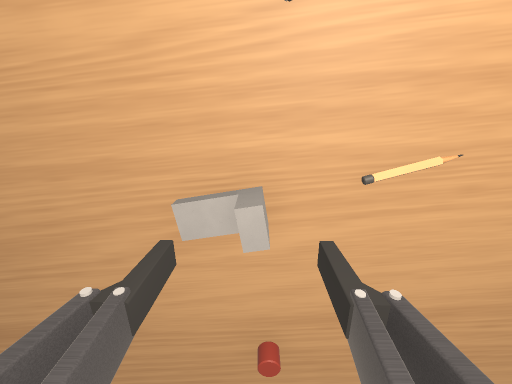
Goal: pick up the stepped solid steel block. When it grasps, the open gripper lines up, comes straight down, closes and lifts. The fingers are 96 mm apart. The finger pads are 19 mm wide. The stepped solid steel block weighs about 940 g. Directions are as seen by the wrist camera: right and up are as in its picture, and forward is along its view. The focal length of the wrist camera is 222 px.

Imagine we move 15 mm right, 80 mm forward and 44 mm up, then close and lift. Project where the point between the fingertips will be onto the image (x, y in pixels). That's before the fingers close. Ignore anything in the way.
(264, 189)

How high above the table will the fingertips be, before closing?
19 mm

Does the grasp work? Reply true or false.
true
